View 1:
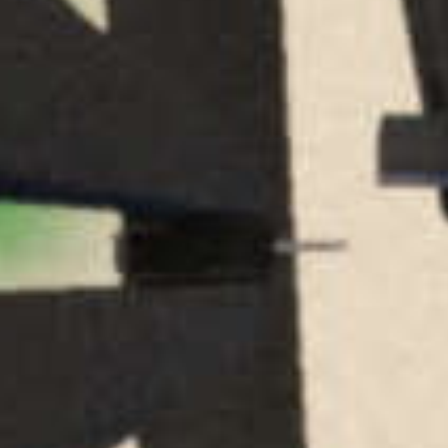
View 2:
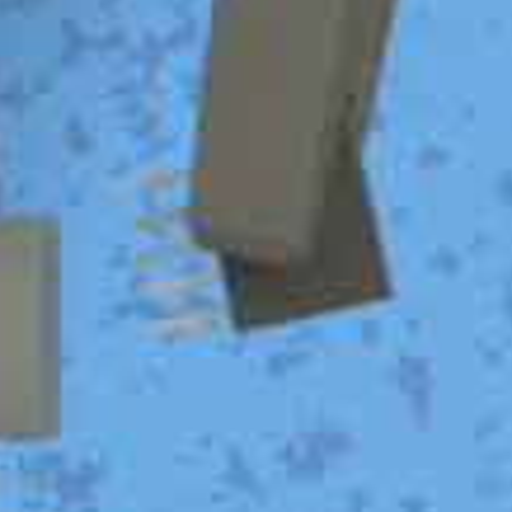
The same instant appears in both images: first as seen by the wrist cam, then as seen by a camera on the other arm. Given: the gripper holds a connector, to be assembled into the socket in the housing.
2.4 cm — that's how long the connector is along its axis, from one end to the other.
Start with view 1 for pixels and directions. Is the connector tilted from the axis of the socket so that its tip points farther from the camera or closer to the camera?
Farther
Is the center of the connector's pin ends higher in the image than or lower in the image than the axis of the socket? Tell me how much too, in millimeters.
10 mm lower
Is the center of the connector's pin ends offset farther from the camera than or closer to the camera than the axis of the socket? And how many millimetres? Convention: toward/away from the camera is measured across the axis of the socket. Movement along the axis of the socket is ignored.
8 mm closer
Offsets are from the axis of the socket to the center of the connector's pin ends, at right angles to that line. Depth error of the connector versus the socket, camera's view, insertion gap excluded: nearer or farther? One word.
nearer
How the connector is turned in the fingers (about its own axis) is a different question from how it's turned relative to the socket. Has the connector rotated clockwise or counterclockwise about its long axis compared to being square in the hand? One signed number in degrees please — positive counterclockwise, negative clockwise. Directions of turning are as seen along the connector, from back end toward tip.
0
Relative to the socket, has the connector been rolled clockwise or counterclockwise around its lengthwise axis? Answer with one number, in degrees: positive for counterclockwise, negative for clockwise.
-2
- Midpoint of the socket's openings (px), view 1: (378, 152)
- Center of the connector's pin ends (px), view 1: (333, 245)
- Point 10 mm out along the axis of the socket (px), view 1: (291, 152)
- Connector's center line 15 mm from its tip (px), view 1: (198, 249)
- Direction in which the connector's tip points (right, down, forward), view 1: [0.99, -0.03, 0.14]
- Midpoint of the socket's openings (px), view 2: (50, 328)
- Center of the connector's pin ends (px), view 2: (138, 259)
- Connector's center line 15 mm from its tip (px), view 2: (285, 222)
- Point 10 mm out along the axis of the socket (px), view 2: (154, 328)
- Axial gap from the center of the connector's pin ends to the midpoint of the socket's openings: 5 mm
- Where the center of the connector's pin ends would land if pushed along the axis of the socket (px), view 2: (87, 259)
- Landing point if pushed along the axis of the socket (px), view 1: (381, 245)
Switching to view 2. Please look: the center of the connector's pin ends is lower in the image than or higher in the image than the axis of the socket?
Higher
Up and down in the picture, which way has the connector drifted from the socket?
Up
